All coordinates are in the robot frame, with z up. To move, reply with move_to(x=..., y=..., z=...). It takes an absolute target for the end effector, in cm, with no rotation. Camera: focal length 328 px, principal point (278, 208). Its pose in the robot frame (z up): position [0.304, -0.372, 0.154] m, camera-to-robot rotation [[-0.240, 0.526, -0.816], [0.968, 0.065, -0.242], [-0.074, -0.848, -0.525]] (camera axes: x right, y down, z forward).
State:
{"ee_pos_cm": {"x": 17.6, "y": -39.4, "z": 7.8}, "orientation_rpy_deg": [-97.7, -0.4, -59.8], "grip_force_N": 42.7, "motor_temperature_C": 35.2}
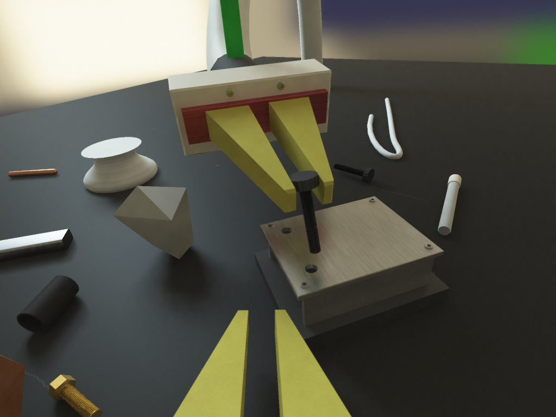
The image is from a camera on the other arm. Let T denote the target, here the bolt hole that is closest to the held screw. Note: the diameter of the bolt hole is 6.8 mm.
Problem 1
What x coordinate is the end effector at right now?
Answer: 17.6
